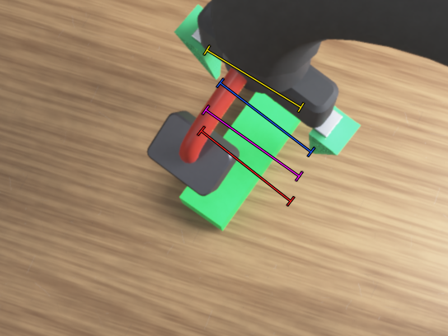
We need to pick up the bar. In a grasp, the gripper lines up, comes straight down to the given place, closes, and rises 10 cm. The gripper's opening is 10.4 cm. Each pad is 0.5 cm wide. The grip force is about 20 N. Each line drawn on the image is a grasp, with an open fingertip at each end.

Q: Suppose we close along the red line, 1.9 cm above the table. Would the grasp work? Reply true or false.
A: true
